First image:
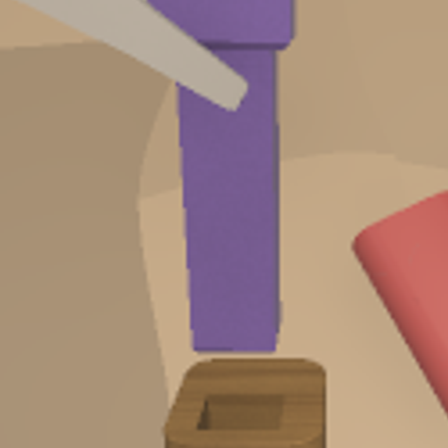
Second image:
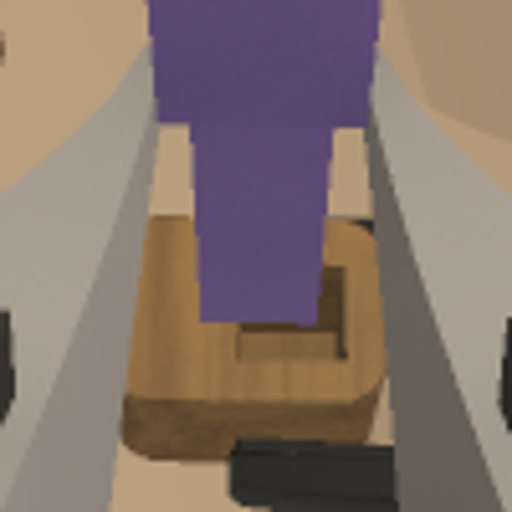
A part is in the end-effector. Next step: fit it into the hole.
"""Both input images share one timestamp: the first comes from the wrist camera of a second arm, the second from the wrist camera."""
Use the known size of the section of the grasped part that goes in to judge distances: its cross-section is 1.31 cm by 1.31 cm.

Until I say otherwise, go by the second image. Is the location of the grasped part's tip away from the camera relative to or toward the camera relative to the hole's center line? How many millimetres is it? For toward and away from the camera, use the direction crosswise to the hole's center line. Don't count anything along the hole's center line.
toward, 0.7 mm
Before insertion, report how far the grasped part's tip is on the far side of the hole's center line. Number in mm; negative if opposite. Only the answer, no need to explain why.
-0.7
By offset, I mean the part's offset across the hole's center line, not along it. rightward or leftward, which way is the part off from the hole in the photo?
leftward
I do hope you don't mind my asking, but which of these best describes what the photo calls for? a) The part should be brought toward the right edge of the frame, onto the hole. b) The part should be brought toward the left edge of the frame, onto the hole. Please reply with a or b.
a
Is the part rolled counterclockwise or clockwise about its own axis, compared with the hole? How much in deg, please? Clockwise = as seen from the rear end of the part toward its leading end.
0.0°
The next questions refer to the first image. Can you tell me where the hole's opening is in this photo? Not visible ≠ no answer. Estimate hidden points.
(242, 410)
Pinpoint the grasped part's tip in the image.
(238, 340)
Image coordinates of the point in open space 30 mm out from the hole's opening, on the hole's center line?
(231, 230)
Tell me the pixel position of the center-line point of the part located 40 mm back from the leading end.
(229, 78)
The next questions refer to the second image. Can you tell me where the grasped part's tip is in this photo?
(259, 276)
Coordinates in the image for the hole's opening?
(291, 312)
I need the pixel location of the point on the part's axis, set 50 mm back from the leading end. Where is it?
(264, 11)
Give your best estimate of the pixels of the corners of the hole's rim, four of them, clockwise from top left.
(238, 263), (345, 265), (347, 362), (235, 360)
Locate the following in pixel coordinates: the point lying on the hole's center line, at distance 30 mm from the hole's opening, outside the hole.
(301, 192)
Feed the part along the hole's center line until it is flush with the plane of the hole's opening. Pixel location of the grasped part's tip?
(257, 315)
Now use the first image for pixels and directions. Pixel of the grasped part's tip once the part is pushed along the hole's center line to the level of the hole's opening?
(241, 400)
